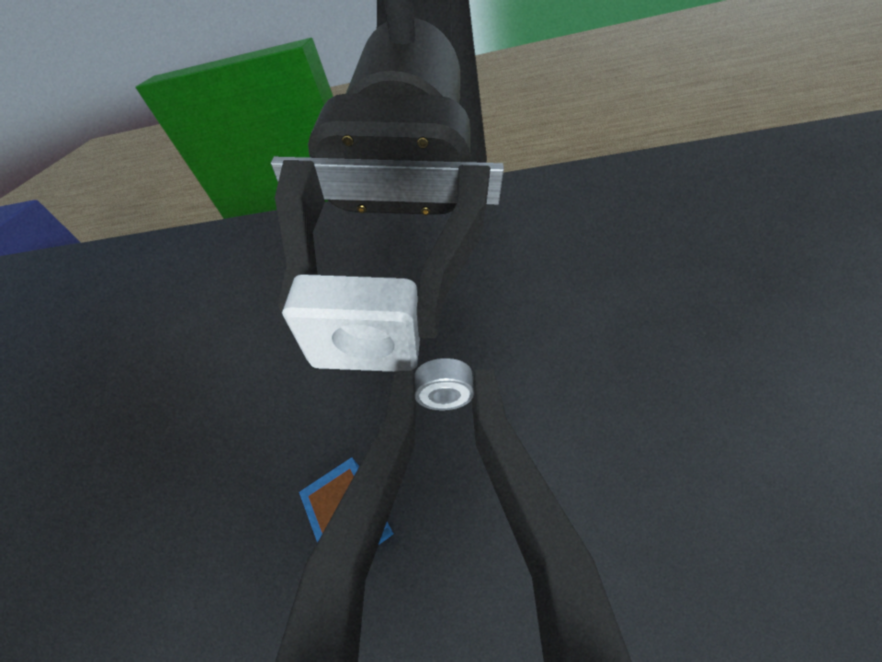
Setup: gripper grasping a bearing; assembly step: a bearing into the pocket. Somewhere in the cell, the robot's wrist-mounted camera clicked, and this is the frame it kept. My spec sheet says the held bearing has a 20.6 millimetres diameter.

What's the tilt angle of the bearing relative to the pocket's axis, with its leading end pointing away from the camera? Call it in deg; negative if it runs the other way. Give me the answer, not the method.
5.6

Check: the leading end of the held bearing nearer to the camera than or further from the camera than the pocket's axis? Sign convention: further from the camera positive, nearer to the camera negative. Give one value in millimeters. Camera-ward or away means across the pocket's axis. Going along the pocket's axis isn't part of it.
8

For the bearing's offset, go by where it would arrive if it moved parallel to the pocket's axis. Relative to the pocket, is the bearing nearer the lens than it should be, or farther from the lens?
Farther

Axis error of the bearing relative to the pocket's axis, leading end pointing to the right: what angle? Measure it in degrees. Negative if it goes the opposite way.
-4.8

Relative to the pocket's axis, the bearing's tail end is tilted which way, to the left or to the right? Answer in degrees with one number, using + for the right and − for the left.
4.8
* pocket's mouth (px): (363, 343)
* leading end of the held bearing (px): (443, 375)
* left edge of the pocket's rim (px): (331, 339)
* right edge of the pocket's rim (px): (394, 346)
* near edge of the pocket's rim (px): (362, 325)
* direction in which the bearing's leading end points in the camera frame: [-0.05, -0.77, 0.64]
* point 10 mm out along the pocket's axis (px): (358, 368)
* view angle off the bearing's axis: 56.5 deg
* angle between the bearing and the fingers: 3.4 deg
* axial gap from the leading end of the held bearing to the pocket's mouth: 4 mm
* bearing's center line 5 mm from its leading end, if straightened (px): (442, 388)
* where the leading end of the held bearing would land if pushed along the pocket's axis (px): (444, 364)
